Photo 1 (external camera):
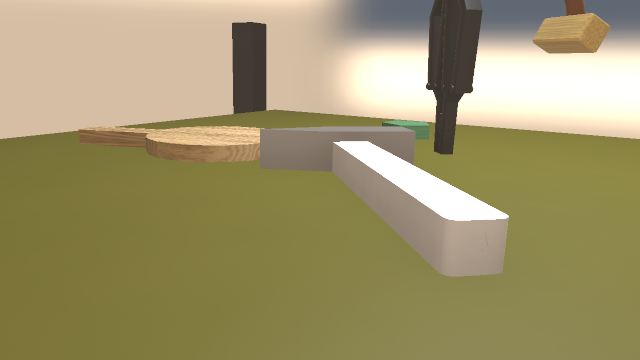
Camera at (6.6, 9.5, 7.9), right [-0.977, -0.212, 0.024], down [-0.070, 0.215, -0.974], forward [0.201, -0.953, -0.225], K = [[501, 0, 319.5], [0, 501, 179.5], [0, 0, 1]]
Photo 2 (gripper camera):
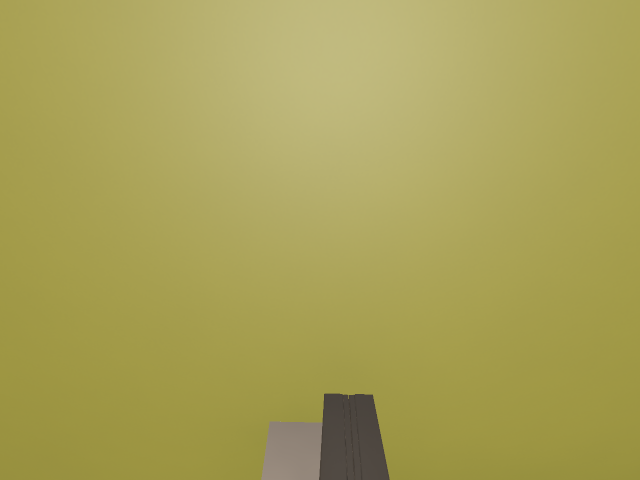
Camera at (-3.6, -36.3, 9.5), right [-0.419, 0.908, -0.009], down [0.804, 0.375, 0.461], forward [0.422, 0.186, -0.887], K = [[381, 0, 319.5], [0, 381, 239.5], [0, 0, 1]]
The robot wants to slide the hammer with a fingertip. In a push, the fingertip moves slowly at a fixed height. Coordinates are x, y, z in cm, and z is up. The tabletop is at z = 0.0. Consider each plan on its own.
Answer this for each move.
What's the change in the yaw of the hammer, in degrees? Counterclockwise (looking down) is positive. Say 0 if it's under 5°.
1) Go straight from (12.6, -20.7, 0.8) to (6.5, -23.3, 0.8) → 35
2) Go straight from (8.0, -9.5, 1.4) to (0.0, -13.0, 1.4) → 20
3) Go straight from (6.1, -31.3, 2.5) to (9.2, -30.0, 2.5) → 0
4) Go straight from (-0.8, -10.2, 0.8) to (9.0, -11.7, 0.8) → -18
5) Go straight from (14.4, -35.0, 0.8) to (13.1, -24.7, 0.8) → 32
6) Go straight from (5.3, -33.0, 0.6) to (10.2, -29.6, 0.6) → 0
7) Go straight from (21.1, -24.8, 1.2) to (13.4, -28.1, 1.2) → -16
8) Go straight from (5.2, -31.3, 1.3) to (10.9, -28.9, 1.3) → 0
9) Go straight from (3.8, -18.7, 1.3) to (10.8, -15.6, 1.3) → -24
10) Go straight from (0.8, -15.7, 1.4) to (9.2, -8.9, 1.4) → -19
